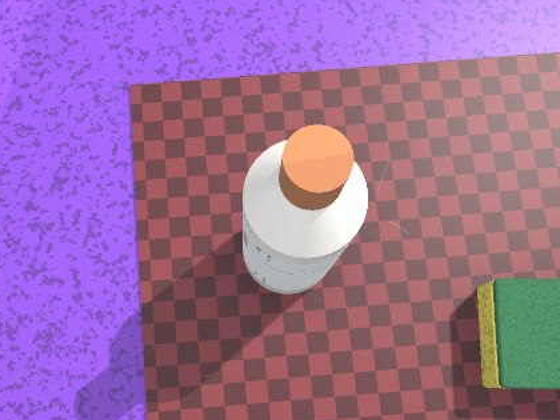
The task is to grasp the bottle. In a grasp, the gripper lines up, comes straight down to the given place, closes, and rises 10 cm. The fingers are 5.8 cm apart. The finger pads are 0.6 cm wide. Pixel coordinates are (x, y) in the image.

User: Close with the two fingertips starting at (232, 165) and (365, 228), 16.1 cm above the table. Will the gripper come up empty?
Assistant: Yes.
